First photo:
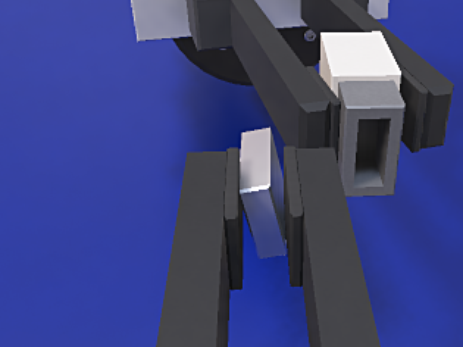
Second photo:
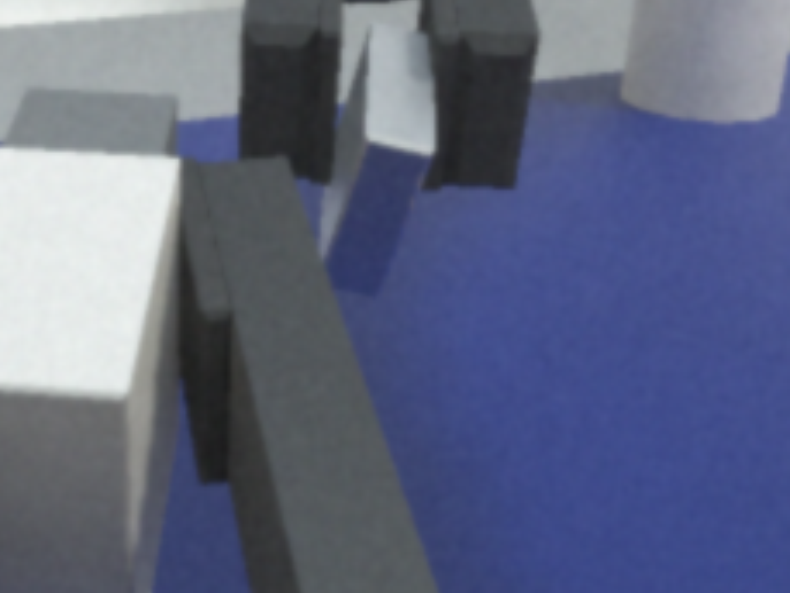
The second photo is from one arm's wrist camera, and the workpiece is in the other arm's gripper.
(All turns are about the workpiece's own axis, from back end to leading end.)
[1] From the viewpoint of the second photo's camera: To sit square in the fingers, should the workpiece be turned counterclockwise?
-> yes
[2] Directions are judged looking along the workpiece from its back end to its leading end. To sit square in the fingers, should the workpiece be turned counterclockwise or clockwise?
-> clockwise
